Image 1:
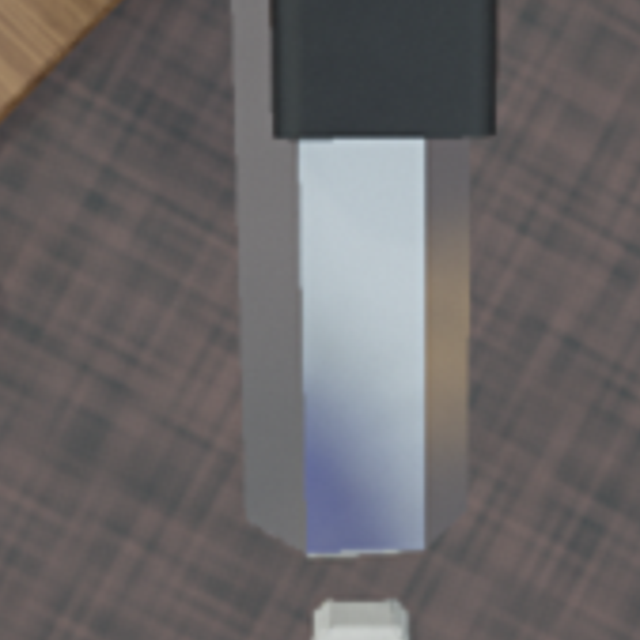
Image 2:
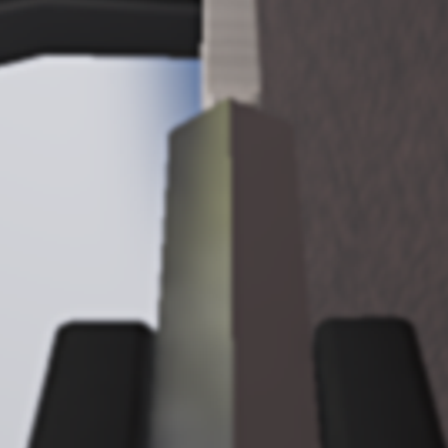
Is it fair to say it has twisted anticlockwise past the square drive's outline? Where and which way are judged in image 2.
Yes
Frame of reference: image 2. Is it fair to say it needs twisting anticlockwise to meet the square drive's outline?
No
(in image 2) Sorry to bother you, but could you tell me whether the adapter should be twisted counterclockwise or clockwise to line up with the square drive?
Clockwise
